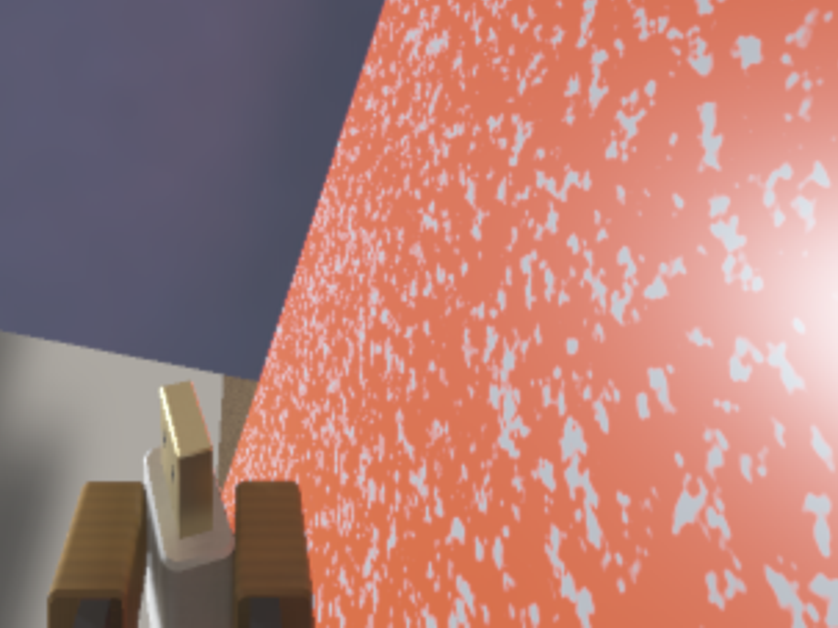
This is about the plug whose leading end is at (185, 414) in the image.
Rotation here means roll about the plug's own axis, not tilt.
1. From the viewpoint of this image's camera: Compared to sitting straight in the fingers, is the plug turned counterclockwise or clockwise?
Counterclockwise
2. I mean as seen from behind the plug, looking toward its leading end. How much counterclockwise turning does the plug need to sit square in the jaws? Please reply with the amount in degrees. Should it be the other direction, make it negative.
17
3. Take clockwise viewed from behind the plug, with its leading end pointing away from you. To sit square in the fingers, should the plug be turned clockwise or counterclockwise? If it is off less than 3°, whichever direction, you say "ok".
Counterclockwise
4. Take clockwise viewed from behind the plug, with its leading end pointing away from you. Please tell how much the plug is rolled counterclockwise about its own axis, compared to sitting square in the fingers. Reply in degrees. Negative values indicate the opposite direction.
-17
